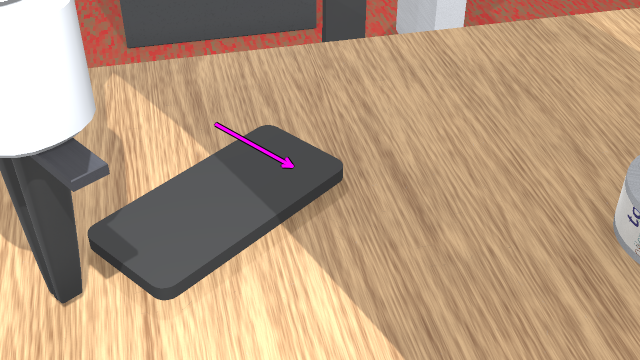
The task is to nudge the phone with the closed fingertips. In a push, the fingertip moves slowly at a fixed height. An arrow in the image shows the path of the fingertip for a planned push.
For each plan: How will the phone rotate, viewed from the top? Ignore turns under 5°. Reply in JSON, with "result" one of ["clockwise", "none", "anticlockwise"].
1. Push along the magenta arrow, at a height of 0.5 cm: {"result": "clockwise"}
